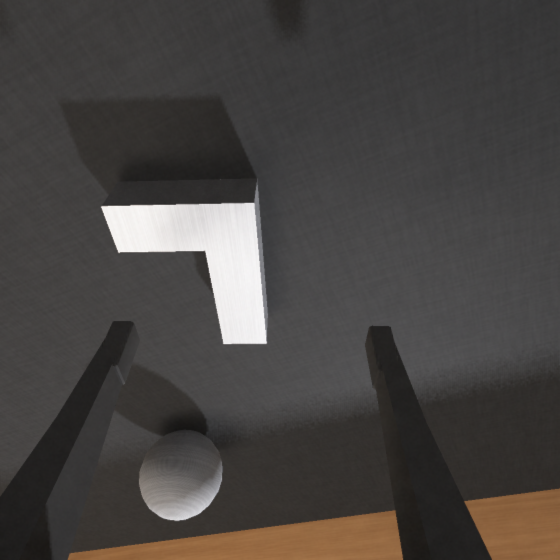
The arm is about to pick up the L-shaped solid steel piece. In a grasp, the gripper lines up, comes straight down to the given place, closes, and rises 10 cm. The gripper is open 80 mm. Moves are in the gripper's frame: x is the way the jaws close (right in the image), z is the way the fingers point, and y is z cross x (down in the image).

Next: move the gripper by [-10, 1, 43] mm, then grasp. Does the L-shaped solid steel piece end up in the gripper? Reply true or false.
true

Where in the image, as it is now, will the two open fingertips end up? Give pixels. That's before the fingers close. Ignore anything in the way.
[143, 256] and [328, 260]

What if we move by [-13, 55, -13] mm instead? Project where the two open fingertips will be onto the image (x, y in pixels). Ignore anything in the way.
[126, 441] and [318, 445]

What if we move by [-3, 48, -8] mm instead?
[152, 423] and [345, 427]

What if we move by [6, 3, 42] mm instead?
[181, 263] and [365, 266]

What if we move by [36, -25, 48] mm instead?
[248, 201] and [450, 204]

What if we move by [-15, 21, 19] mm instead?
[124, 329] and [315, 333]

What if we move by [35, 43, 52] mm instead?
[252, 312] and [406, 315]
